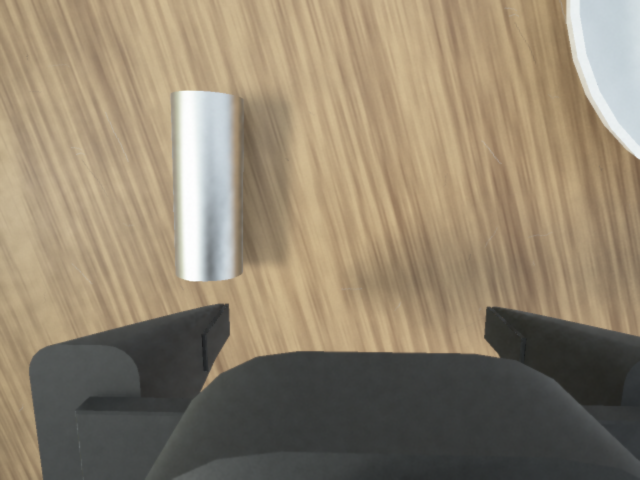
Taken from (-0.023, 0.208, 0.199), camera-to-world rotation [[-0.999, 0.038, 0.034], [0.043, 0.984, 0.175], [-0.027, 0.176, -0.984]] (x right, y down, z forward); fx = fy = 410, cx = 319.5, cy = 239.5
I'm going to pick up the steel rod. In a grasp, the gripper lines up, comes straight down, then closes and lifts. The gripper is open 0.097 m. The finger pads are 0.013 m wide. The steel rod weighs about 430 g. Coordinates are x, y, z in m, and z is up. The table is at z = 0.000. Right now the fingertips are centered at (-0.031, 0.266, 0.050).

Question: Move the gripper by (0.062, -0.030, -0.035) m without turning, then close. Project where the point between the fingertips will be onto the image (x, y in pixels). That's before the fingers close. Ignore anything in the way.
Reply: (215, 234)

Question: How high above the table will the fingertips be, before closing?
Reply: 0.015 m

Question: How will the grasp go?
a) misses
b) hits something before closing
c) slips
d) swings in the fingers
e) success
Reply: e

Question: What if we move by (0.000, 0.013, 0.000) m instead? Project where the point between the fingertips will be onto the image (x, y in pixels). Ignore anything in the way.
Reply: (357, 353)

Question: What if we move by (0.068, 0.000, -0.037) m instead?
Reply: (209, 296)

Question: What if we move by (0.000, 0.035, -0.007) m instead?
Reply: (357, 394)
